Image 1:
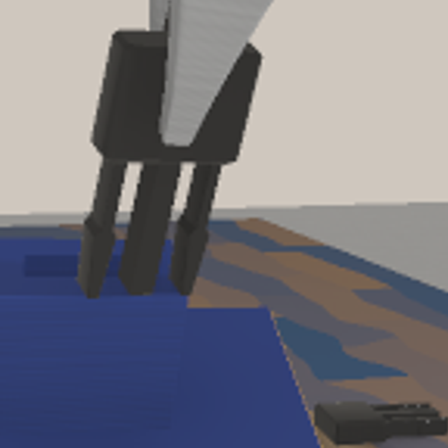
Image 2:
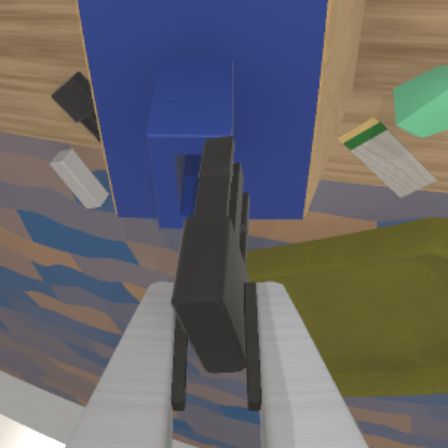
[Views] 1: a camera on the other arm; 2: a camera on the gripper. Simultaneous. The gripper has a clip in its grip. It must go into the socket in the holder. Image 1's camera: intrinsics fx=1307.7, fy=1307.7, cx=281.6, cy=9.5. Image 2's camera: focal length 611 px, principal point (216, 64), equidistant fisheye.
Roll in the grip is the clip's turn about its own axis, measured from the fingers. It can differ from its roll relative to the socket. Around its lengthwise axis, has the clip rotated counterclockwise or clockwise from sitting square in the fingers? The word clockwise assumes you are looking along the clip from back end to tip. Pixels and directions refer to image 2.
Counterclockwise
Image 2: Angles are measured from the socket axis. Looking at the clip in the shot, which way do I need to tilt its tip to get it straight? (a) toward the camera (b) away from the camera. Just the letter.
a
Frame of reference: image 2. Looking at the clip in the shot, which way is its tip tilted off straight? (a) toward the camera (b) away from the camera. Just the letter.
b
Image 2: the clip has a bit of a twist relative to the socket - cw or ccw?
ccw
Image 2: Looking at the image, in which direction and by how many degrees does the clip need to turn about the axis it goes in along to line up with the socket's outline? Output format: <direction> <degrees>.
clockwise 12
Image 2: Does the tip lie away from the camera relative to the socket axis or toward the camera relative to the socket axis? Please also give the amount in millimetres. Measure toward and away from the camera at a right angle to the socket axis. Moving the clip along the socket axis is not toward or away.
9.2 mm toward
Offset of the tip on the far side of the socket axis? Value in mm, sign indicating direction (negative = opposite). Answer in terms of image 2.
-9.2
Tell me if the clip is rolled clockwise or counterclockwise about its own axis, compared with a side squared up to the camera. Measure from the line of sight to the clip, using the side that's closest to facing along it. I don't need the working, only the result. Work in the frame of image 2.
Counterclockwise
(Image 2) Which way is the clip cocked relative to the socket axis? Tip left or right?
Right
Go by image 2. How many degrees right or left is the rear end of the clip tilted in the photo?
3° left.
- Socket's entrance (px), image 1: (86, 266)
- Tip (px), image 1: (134, 287)
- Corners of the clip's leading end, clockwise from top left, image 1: (75, 279), (178, 275), (192, 294), (87, 299)
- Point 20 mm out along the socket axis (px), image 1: (95, 181)
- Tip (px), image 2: (228, 170)
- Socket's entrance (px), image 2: (192, 187)
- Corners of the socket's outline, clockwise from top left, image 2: (174, 154), (205, 154), (208, 216), (180, 215)
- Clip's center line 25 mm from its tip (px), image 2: (221, 238)
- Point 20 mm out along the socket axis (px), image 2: (188, 244)
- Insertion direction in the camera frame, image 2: [0.03, -0.60, 0.80]
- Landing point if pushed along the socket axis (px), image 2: (228, 166)
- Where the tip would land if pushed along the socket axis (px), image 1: (133, 293)
